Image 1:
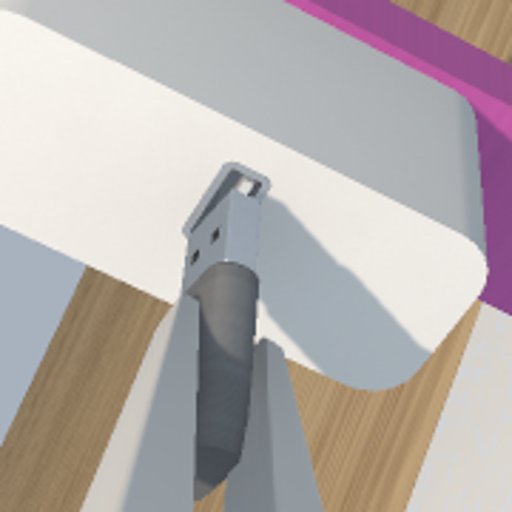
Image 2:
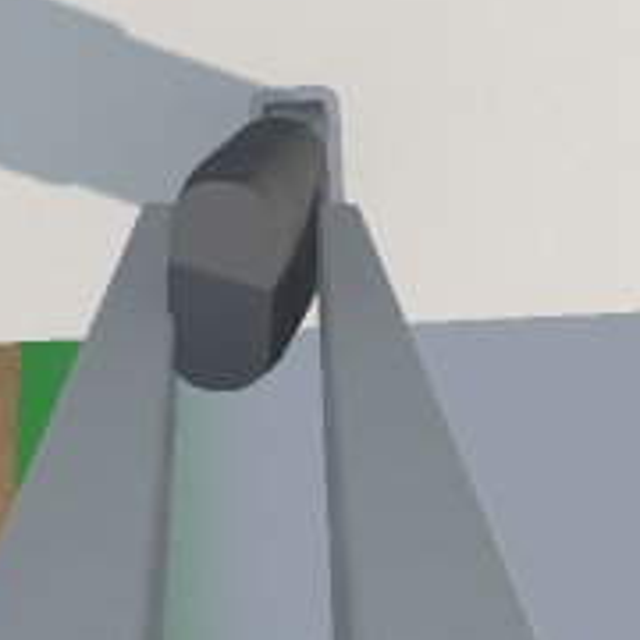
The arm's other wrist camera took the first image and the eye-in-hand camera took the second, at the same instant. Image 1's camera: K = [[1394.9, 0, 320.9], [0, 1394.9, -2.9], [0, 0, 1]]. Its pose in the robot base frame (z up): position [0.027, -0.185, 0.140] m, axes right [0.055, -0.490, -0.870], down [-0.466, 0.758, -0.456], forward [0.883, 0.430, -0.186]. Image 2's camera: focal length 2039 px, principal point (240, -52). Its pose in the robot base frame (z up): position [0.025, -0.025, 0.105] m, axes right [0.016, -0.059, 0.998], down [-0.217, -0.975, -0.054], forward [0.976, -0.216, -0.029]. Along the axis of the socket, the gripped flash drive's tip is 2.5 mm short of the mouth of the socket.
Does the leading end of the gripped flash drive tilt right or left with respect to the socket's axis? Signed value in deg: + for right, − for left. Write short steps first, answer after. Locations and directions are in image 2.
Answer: Leading end at (298, 187)
30 mm back along its center line: (238, 263)
If it were straight, that would be at (303, 345)
The difference has a component of 62.6 px left
At about 15.9 px/mm, that's 62.6 / 15.9 = 3.9 mm
Its rear end leans asin(3.9 / 30) = 7° that way, so its leading end points right
Answer: 7
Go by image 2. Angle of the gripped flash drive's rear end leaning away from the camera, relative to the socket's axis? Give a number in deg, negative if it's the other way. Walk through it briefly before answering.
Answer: Leading end at (298, 187)
30 mm back along its center line: (238, 263)
If it were straight, that would be at (303, 345)
The difference has a component of 79.7 px closer to the camera
At about 14.92 px/mm, that's 79.7 / 14.92 = 5.3 mm
Its rear end leans asin(5.3 / 30) = 10° that way, so its leading end points farther from the camera
Answer: -10
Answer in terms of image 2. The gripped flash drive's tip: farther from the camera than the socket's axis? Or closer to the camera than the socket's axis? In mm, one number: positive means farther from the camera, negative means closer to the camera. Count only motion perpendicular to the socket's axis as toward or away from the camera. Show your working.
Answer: Image 2: leading end at (298, 187), socket at (297, 175)
Image 1: leading end at (224, 218), socket at (226, 207)
Let g be the gap along the axis, d the offset away from image 2's camera, and s the offset to the right in image 2
s ≈ 0.0 mm
In image 2 it looks 0.9 mm out along the axis: 0.32 g + 0.95 d = 0.9
In image 1 it looks 1.4 mm out along the axis: 0.6 g - 0.75 d - 0.27 s = 1.4
Solving: g = 2.5 mm, d = 0.1 mm
Answer: 0.1
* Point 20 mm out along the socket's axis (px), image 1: (207, 307)
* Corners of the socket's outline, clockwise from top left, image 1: (231, 167), (263, 183), (220, 246), (189, 231)
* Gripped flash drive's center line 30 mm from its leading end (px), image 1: (202, 419)
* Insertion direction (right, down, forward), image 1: [0.06, -0.47, 0.88]
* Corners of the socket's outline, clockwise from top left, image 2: (263, 102), (324, 99), (332, 248), (271, 251)
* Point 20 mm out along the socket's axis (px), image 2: (301, 270)
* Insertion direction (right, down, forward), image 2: [0.02, -0.22, 0.98]
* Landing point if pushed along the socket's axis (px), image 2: (297, 177)
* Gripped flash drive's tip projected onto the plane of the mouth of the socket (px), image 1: (226, 207)
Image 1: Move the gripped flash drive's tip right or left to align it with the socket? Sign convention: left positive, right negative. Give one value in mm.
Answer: 0.0
